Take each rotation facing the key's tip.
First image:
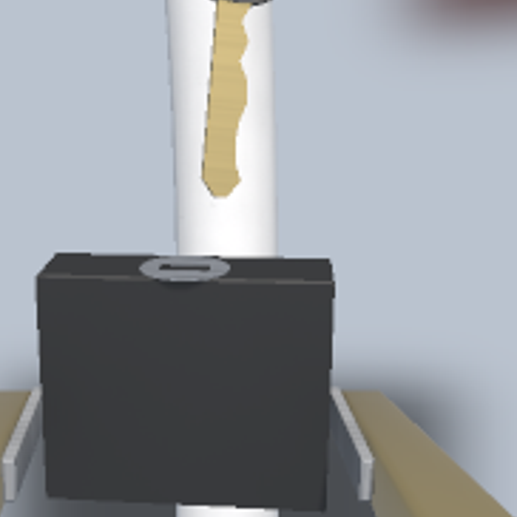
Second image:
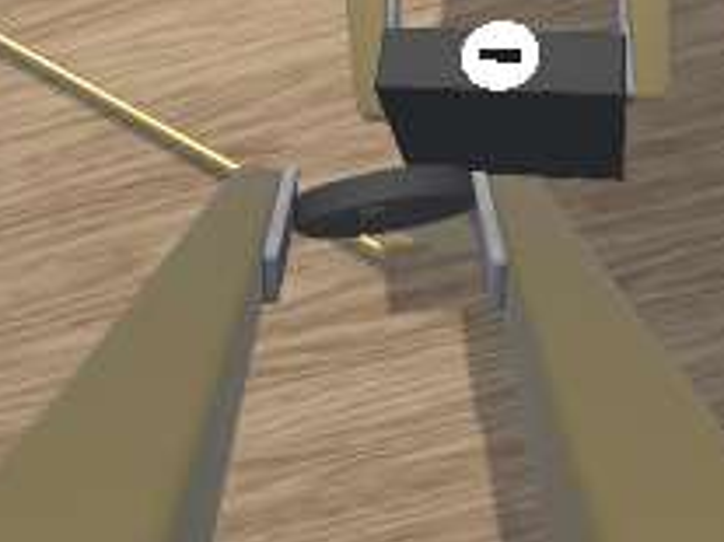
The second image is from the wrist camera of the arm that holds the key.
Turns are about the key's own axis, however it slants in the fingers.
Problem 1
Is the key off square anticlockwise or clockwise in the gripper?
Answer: Clockwise

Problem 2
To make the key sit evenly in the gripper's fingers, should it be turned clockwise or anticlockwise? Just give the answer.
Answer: Anticlockwise
